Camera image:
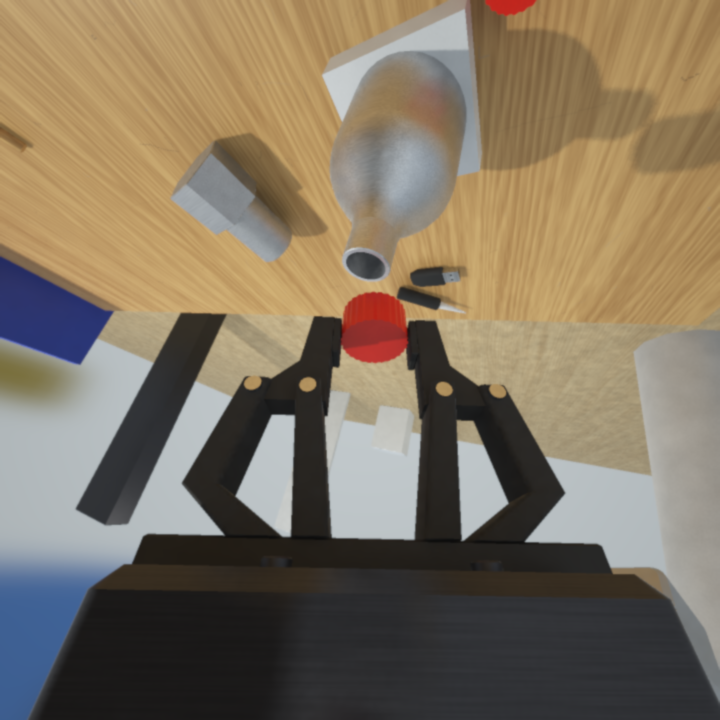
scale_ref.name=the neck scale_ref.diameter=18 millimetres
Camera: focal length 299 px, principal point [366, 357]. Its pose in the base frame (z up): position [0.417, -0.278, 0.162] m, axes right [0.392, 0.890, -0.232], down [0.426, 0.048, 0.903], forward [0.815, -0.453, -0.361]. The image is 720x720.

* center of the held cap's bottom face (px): [374, 315]
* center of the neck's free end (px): [365, 266]
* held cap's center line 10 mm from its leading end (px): [374, 335]
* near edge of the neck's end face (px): [369, 249]
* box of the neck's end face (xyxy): [341, 248, 390, 282]
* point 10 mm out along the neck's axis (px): [358, 289]
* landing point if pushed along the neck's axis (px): [381, 287]
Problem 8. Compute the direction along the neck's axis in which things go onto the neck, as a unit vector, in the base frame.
[0.00, 0.00, -1.00]
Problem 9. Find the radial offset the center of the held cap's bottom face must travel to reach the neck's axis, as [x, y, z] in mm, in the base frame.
[-12.1, -1.7, 0.0]
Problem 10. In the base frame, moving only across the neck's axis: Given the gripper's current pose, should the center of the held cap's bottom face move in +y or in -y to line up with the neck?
-y
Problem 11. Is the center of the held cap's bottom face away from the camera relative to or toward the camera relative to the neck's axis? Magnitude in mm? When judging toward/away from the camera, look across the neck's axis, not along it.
away, 9.4 mm
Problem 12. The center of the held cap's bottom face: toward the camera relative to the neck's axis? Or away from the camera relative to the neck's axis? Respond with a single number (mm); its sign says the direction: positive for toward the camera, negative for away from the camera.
-9.4
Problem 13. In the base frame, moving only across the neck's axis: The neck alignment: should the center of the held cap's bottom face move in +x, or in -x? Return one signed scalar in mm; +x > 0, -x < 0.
-12.1
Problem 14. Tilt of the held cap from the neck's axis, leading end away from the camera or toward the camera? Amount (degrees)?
away, 18 degrees
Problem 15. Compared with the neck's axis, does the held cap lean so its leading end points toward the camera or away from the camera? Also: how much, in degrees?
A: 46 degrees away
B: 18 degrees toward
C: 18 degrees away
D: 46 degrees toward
C
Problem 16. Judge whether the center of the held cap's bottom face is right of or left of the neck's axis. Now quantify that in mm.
right, 7.9 mm
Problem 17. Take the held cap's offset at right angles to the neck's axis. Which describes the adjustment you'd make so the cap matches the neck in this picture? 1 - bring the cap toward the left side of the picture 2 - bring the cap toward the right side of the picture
1
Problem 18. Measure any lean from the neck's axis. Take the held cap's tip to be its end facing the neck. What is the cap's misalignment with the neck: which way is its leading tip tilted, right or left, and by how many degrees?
Left, 10 degrees
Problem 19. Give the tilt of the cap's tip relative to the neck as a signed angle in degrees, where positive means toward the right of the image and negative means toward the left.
-10°
